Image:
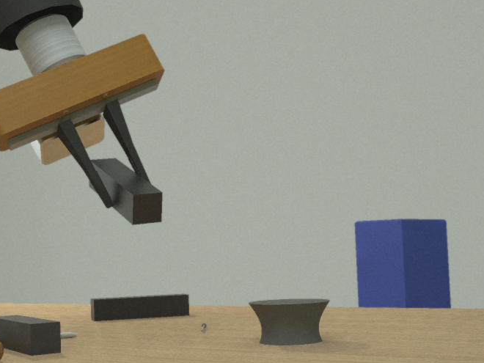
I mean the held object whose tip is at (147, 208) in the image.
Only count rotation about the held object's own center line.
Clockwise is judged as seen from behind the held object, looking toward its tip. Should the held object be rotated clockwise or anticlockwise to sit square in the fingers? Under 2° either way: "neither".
clockwise

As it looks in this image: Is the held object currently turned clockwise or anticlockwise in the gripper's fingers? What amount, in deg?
19° clockwise

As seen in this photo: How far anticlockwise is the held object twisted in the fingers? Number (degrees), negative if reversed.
-19
